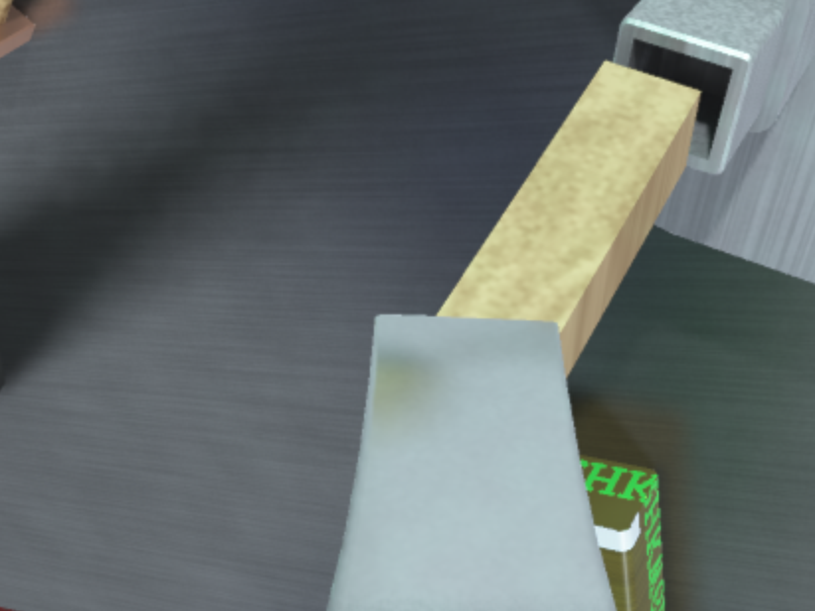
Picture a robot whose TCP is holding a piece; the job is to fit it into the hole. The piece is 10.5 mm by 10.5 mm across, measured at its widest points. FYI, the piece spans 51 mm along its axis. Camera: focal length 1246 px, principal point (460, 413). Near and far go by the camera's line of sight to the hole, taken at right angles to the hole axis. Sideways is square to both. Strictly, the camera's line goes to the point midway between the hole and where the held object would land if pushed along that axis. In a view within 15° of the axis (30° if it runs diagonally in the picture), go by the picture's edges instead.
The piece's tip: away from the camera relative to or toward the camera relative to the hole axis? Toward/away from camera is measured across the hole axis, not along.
away
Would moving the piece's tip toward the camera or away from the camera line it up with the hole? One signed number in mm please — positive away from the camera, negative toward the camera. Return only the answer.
-1.5
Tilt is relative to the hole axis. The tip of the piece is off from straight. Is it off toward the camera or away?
toward
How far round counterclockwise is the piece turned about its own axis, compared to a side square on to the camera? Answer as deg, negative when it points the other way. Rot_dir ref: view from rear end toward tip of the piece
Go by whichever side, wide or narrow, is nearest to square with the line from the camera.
17
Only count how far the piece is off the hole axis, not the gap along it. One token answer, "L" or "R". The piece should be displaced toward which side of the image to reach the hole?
R
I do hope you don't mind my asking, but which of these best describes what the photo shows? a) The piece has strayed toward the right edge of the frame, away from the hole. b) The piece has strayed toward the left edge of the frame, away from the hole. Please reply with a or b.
b
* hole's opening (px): (671, 100)
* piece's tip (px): (646, 115)
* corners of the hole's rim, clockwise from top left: (633, 38), (733, 69), (708, 160), (614, 129)
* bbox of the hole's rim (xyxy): [614, 38, 733, 160]
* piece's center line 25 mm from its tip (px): (547, 276)
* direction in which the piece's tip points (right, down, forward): [0.45, -0.74, 0.51]
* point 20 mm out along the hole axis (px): (604, 190)
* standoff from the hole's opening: 2.8 mm
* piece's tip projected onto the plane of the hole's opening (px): (655, 103)
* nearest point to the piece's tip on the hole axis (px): (663, 111)
